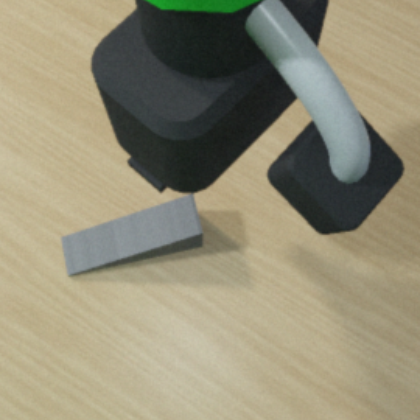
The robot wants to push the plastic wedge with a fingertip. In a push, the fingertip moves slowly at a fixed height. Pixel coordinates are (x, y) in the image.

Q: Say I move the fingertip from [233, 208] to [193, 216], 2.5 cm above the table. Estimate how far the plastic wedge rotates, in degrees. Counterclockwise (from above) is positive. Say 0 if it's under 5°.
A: 0
